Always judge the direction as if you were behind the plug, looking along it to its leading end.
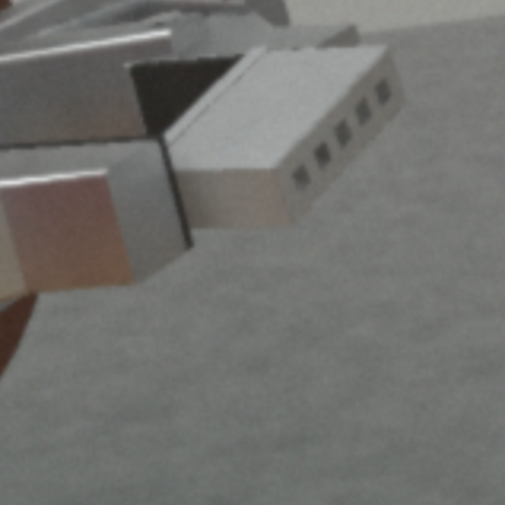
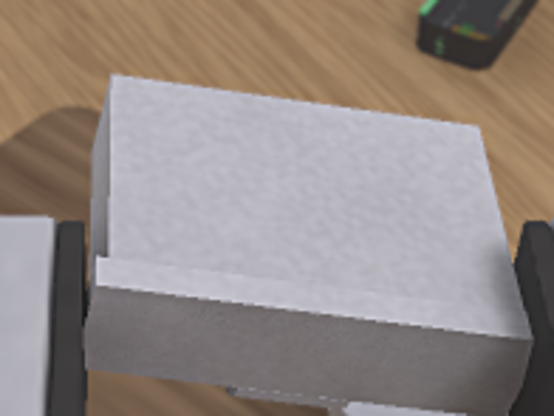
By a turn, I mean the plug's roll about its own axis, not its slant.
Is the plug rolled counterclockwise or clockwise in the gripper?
Clockwise

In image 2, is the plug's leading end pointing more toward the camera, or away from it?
Away
